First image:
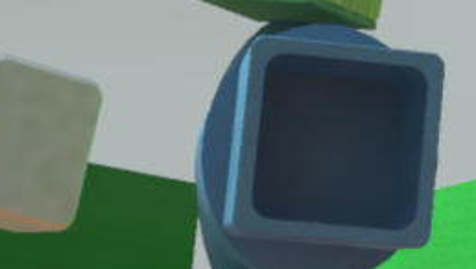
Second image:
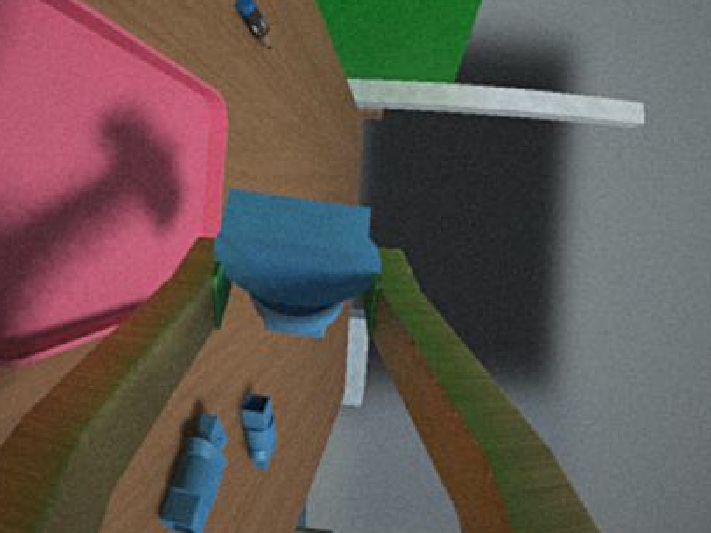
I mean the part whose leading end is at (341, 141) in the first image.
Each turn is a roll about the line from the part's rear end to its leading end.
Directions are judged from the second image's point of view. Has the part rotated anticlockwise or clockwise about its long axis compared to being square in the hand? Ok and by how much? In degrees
clockwise, 4.9°
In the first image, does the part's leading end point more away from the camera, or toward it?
toward
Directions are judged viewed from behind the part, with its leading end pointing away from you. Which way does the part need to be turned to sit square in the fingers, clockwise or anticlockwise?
anticlockwise
